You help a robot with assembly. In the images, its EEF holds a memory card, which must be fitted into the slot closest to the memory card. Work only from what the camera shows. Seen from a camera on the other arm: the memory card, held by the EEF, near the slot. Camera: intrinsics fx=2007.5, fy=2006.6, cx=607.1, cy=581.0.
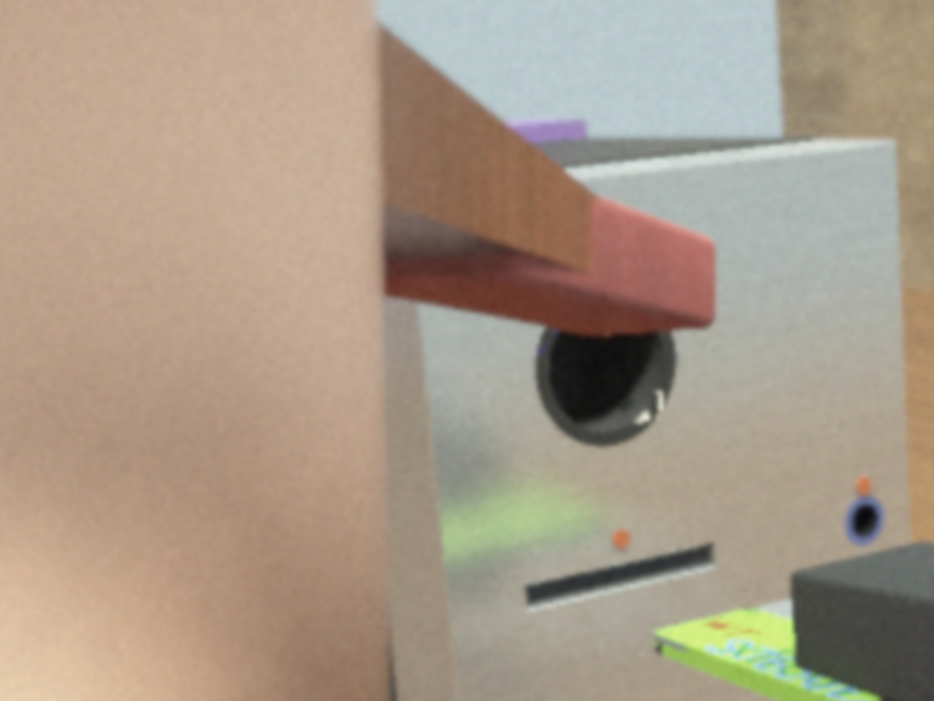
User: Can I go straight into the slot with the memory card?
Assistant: No. Shift the memory card 1.3 mm closer to the camera. Then guide it straight in.
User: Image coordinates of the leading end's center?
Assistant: (751, 617)
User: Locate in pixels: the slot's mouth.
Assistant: (623, 575)
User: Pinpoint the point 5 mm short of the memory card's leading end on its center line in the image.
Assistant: (780, 627)
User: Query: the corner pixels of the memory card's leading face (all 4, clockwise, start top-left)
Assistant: (652, 631), (844, 585), (845, 604), (653, 651)
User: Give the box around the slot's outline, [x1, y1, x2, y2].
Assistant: [525, 543, 714, 609]
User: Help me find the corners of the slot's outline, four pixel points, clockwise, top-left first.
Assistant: (525, 585), (713, 543), (714, 566), (528, 609)
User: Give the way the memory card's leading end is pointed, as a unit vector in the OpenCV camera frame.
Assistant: [-0.52, -0.18, 0.84]
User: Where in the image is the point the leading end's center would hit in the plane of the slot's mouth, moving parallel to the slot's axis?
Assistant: (632, 577)
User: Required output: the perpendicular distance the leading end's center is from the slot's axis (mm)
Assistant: 1.3 mm
